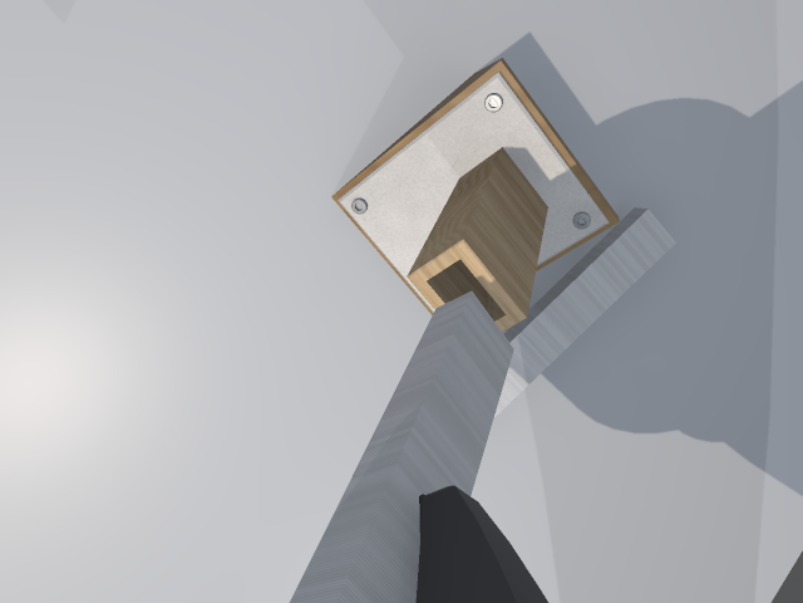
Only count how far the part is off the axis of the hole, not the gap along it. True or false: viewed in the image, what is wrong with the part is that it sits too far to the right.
True

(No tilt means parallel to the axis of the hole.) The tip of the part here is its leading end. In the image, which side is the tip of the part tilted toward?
Right

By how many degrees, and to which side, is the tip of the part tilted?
2° to the right

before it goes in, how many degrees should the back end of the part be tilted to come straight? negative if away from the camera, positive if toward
+3°

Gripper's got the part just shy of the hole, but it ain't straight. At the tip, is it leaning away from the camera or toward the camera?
Toward

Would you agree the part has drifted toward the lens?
No

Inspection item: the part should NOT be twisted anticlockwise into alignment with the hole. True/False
False

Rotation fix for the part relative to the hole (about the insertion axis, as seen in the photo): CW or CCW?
CCW

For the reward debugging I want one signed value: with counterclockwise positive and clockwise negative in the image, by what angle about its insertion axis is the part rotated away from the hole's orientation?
-4°
